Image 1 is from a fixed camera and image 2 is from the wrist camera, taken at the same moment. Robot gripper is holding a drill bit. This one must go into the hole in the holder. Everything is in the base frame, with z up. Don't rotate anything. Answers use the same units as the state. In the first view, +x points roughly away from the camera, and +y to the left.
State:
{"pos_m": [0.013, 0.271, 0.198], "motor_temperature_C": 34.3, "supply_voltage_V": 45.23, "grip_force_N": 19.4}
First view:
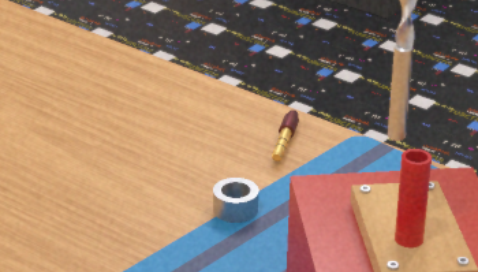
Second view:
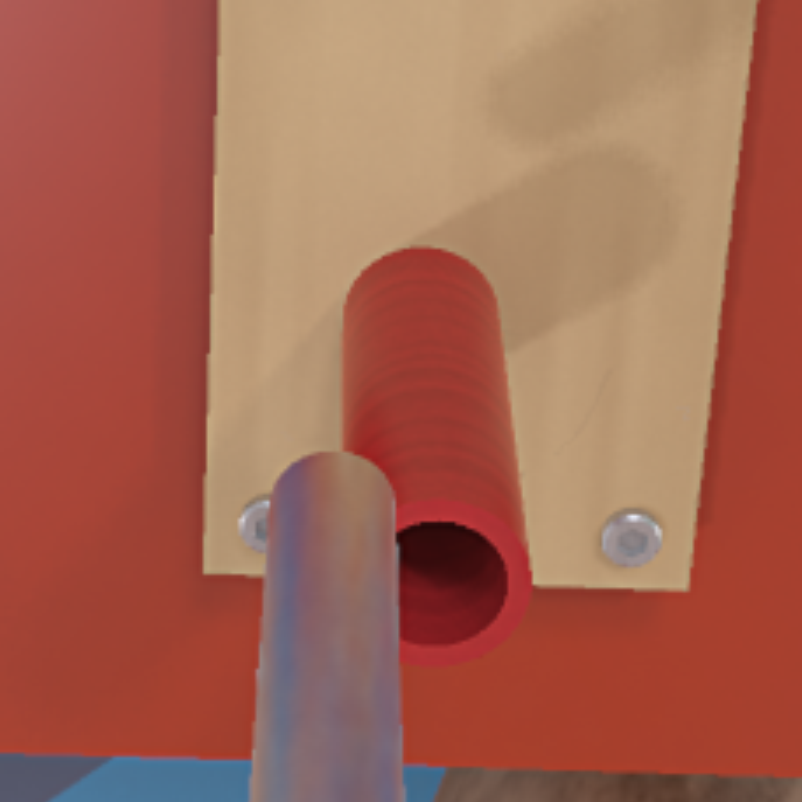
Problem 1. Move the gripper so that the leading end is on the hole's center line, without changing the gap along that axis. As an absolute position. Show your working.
Now at [0.013, 0.271, 0.198]
Move by [-0.007, -0.009, 0.000]
x: 0.013 - 0.007 = 0.006
y: 0.271 - 0.009 = 0.262
z: 0.198 + 0.000 = 0.198
Answer: [0.006, 0.262, 0.198]
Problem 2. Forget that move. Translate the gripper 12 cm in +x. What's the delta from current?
[0.120, 0.000, 0.000]
